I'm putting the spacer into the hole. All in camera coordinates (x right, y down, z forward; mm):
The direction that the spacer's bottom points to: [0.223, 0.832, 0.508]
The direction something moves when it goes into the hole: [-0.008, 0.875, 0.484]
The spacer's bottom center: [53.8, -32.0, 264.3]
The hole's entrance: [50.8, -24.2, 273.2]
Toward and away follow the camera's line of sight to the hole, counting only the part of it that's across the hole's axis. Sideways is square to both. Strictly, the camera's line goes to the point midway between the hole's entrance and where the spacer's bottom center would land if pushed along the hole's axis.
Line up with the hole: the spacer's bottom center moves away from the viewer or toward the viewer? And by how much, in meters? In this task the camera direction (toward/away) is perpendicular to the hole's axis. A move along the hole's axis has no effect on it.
0.0033 m away

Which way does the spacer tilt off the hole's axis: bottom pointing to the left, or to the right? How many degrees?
12.5 deg right

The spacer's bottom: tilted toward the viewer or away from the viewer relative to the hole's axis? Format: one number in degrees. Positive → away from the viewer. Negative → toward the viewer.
5.2

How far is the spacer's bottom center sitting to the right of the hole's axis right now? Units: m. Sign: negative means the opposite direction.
0.0037
